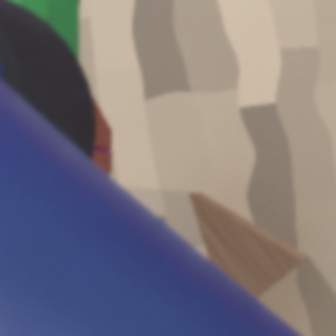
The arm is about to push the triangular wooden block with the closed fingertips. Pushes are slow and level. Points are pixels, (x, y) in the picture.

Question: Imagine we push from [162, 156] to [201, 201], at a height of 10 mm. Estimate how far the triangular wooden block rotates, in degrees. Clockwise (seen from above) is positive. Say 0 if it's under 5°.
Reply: 0
